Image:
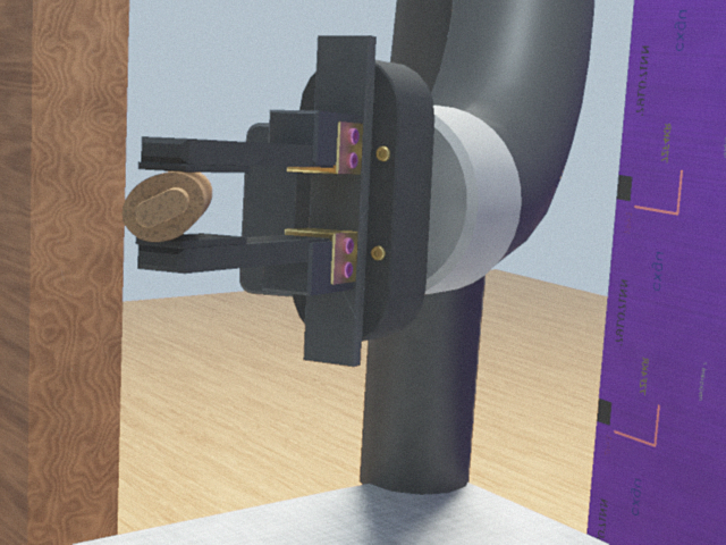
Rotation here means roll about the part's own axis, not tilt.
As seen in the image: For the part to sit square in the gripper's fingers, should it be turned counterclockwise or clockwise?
clockwise

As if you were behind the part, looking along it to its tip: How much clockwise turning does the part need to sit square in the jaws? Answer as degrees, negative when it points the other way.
-28
